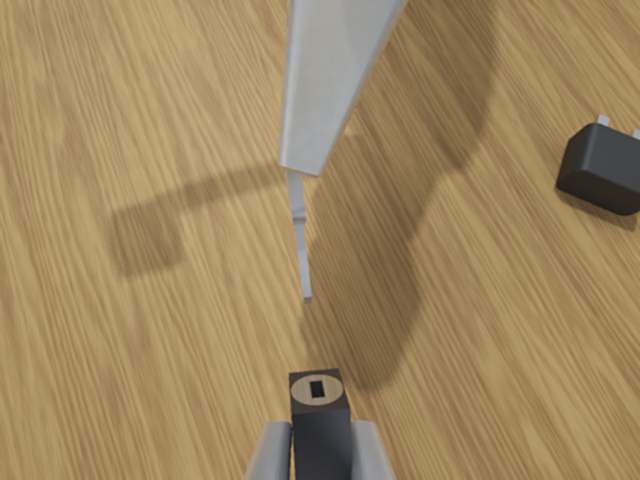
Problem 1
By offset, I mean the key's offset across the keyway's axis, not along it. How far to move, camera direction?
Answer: 26.0 mm toward the camera.

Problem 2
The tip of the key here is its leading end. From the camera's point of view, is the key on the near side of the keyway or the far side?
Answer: The far side.

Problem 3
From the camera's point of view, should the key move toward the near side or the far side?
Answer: Toward the near side.

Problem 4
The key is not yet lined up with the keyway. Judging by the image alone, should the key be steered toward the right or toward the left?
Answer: Toward the right

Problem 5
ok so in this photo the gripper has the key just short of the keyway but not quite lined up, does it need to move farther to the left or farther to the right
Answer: farther to the right

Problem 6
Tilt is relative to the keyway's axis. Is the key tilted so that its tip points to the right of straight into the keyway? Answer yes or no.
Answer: yes
